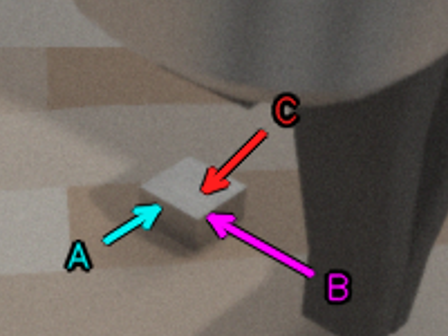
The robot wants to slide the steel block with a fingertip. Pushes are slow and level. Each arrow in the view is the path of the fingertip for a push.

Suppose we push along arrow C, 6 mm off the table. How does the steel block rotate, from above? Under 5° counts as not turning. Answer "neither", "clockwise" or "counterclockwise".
neither
